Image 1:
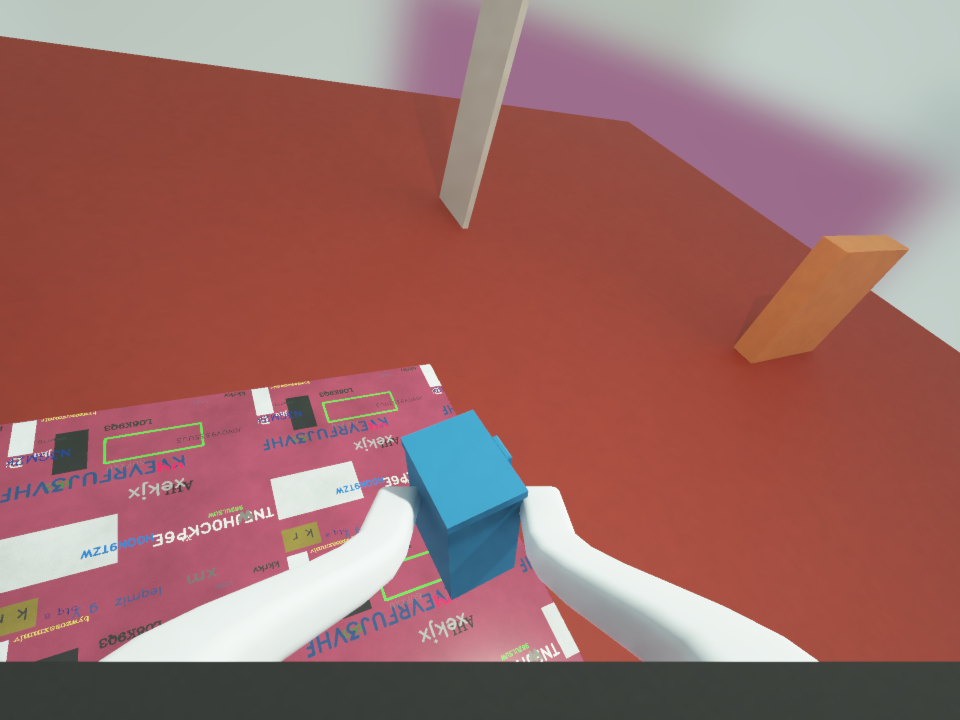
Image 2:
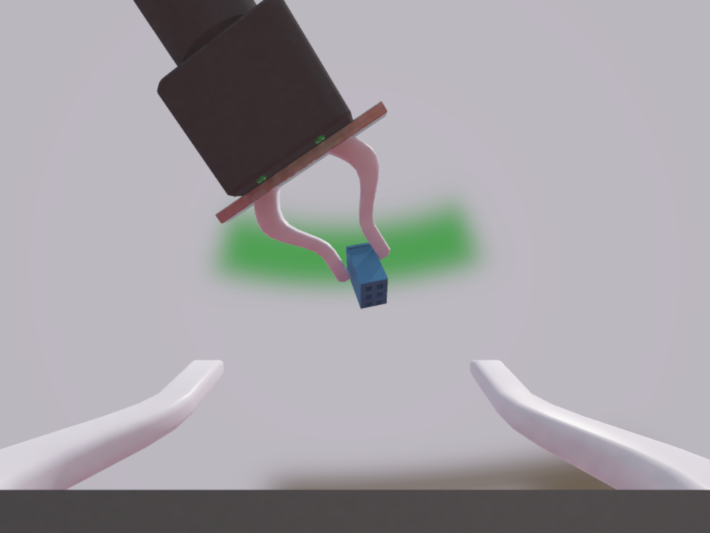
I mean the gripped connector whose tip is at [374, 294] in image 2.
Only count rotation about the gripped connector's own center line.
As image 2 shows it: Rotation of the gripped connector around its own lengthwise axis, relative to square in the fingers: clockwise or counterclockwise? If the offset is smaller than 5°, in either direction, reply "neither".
clockwise
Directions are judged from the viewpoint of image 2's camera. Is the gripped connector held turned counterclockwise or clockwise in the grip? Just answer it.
clockwise
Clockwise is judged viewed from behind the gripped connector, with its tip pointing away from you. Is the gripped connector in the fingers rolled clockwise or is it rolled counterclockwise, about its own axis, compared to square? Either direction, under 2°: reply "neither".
counterclockwise
